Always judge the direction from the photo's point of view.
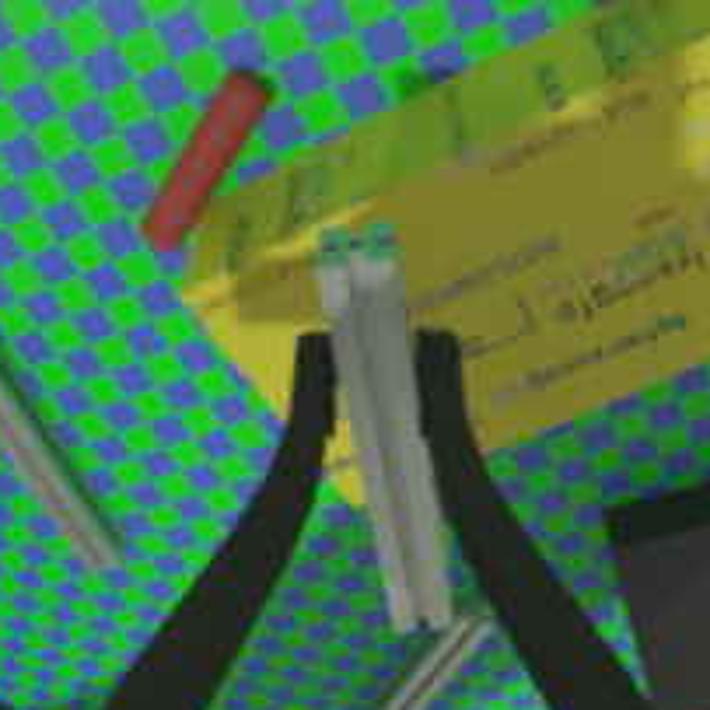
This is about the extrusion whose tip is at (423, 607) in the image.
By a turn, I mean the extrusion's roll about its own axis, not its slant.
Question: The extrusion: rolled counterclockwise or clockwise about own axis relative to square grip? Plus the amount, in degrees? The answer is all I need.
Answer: 0°
